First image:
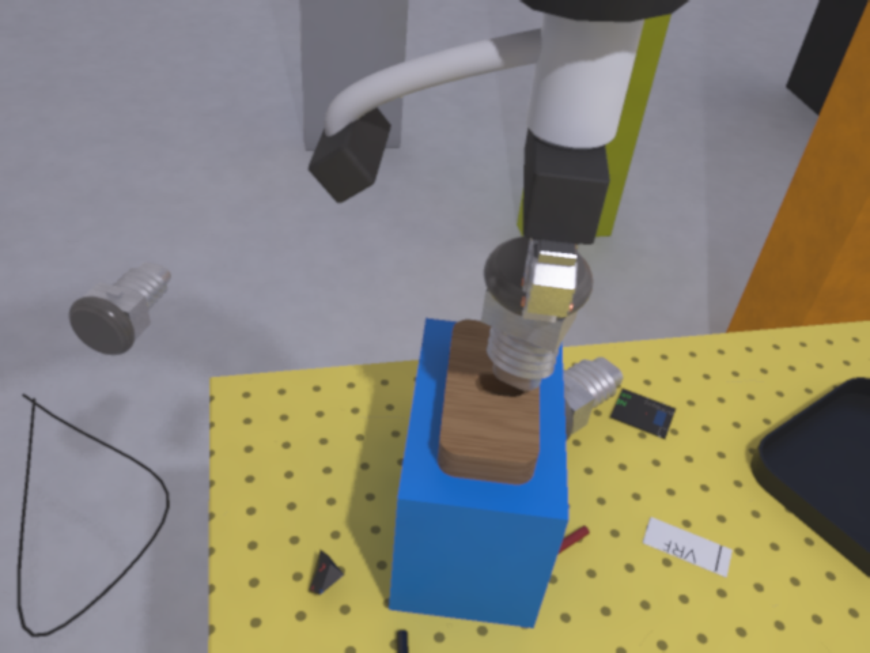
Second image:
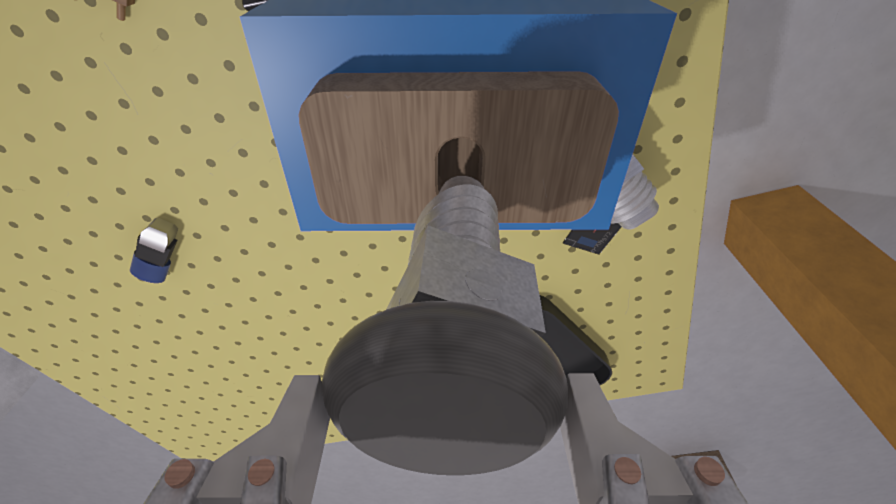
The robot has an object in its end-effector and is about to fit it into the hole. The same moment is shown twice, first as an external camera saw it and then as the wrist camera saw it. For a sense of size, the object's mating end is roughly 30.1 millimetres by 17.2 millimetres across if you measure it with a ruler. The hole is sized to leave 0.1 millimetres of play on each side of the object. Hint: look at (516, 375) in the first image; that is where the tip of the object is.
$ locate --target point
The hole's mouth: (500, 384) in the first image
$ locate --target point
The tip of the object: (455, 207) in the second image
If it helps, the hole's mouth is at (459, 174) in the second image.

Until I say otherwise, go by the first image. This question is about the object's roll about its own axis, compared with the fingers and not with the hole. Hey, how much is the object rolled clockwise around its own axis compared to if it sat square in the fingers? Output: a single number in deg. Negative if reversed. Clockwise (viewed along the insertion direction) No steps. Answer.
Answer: 23
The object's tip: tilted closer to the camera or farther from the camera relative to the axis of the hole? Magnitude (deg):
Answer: 4° farther
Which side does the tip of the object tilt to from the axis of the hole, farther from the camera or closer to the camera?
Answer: Farther
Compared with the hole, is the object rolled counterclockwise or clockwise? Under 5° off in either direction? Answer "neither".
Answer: Clockwise
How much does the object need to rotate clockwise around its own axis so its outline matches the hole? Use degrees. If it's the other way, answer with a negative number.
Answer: -23
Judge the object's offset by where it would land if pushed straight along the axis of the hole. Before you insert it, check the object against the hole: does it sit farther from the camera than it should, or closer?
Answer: Closer
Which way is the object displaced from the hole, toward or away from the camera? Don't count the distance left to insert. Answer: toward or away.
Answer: toward
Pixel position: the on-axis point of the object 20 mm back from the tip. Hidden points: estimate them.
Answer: (521, 353)
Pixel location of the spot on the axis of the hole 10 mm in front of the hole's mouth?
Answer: (502, 372)
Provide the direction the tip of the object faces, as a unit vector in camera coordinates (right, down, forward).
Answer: [-0.07, 0.70, 0.71]
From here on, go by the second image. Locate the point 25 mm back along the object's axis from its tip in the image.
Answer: (453, 248)
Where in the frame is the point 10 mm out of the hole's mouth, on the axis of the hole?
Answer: (460, 188)
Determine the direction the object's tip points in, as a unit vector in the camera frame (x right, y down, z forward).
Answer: [0.06, -0.64, 0.77]
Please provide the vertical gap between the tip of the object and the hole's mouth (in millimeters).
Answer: 10.3
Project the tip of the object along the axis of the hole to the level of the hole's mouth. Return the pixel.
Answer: (455, 192)
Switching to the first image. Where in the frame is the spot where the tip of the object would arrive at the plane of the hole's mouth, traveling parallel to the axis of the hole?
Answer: (513, 387)
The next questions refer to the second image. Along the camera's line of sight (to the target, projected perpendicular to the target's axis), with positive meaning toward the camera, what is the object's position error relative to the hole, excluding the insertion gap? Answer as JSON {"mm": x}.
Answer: {"mm": -8.0}
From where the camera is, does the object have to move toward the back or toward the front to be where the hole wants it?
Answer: front
